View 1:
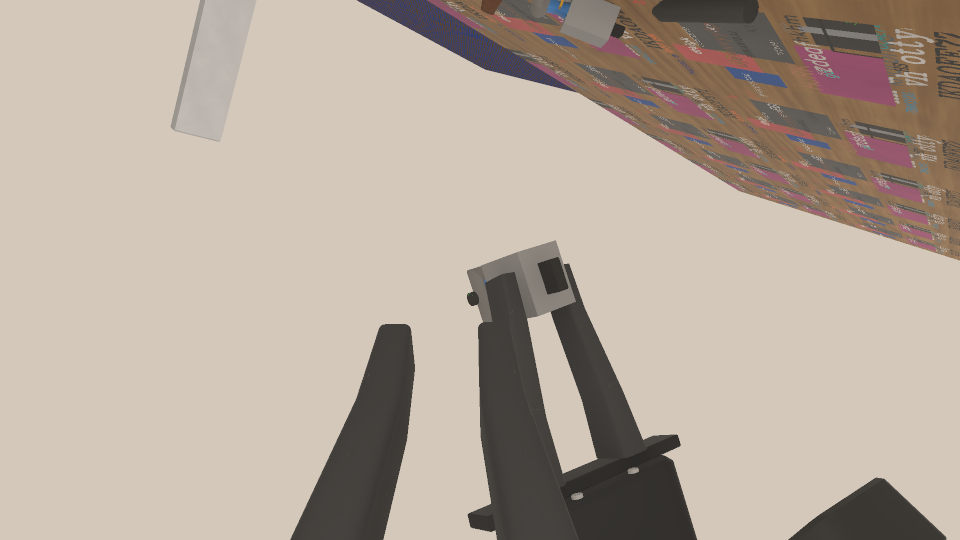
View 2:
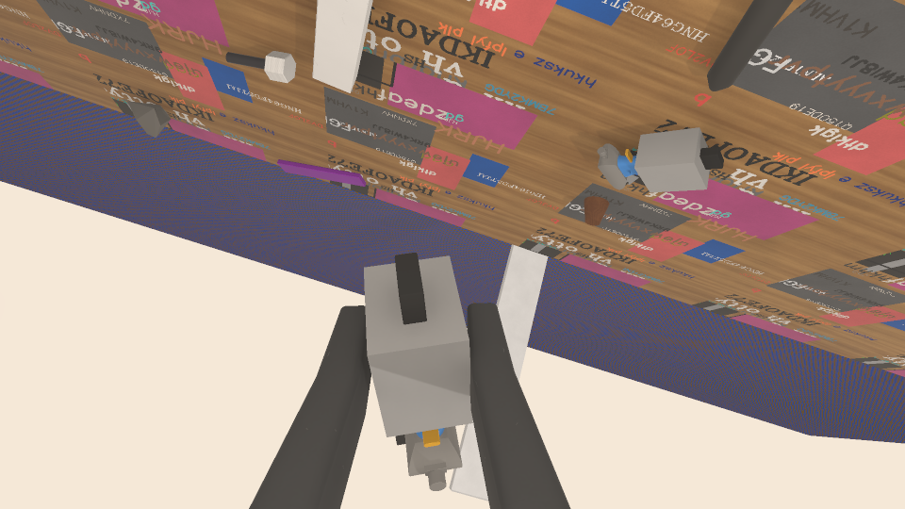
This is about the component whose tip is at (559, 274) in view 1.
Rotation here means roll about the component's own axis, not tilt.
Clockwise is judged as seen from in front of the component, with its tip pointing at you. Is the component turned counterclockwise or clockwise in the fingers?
counterclockwise
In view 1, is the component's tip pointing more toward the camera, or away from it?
toward
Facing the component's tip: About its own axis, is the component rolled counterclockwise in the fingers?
yes
